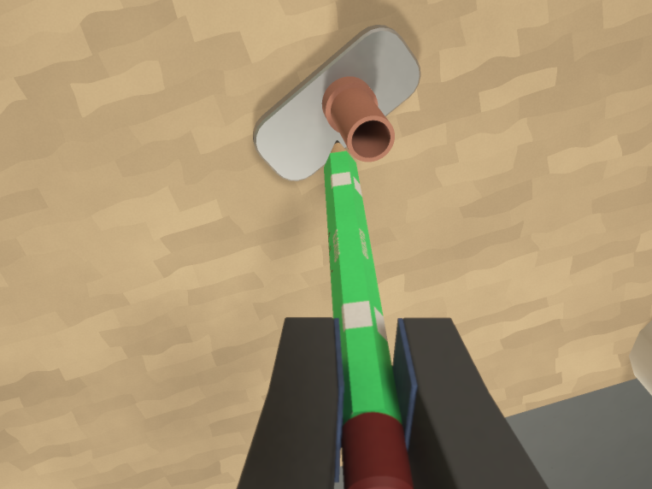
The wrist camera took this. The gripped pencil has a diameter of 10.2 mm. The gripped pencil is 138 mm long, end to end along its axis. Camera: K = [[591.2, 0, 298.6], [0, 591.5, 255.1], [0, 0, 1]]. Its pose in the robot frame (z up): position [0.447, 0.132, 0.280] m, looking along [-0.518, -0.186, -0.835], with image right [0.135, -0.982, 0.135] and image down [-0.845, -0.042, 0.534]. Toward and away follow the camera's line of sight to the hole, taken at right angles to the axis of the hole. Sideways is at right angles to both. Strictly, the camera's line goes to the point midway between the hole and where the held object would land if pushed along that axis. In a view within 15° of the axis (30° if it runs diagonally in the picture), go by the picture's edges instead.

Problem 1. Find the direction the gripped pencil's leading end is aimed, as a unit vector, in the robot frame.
[0.02, -0.14, -0.99]

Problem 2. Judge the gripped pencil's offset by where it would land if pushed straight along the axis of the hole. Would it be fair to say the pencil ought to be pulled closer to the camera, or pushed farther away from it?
pushed

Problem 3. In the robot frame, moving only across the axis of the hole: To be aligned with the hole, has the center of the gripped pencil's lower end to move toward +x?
yes

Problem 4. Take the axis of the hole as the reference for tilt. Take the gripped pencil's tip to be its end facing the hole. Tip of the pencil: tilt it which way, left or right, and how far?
7° to the left

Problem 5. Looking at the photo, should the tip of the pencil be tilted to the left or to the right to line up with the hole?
To the left.

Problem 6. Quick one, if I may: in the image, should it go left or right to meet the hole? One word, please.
right

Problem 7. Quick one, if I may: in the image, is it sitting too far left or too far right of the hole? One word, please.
left

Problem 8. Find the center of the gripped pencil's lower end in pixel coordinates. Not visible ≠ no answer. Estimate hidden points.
(337, 141)

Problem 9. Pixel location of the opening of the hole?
(371, 139)

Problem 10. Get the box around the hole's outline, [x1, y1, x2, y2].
[351, 120, 390, 157]

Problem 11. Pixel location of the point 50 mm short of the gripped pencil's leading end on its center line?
(345, 212)

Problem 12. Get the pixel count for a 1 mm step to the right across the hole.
2.9

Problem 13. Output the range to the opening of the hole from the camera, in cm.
21.0 cm

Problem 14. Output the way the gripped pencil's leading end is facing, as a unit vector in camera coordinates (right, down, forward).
[0.01, -0.54, 0.84]

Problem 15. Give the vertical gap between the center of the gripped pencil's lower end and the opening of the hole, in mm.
2.6 mm

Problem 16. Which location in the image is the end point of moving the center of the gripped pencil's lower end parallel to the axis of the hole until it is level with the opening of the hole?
(335, 138)
